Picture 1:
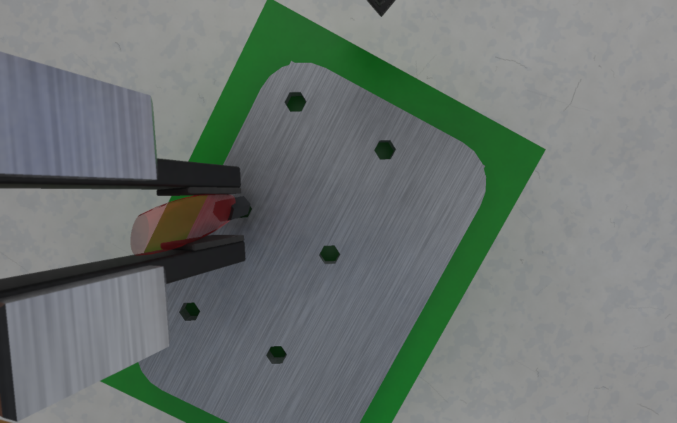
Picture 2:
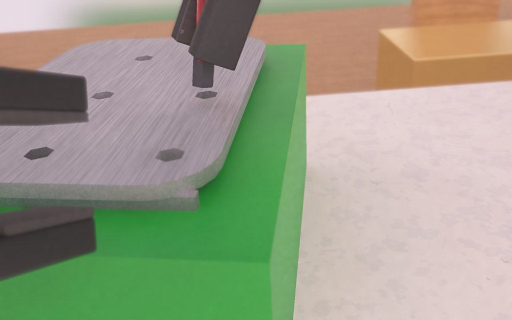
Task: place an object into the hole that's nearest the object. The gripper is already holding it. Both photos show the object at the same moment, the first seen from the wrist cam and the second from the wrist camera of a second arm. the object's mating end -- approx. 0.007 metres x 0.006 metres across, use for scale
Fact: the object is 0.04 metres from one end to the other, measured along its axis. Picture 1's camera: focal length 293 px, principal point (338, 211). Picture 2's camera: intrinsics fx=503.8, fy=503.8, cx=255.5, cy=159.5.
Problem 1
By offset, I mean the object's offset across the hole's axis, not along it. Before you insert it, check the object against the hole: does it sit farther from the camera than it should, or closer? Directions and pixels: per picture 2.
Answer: Closer
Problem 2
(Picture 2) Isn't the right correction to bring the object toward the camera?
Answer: No
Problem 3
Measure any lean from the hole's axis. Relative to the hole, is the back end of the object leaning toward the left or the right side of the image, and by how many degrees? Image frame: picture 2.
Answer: Toward the right side, 9 degrees
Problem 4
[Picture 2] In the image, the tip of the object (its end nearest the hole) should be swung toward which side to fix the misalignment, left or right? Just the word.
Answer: right
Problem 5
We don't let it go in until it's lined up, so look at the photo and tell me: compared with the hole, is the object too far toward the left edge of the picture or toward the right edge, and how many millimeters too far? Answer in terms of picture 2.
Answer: Toward the left edge, 0.8 mm
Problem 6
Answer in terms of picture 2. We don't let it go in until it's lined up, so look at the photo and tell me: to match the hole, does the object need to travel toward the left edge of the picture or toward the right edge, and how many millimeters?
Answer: Toward the right edge, 0.8 mm
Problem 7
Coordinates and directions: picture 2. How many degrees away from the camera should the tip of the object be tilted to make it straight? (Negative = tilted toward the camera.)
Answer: 8°
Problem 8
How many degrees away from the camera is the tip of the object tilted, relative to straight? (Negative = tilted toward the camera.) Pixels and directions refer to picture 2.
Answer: -8°
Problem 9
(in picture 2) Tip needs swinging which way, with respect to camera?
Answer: Away from the camera.
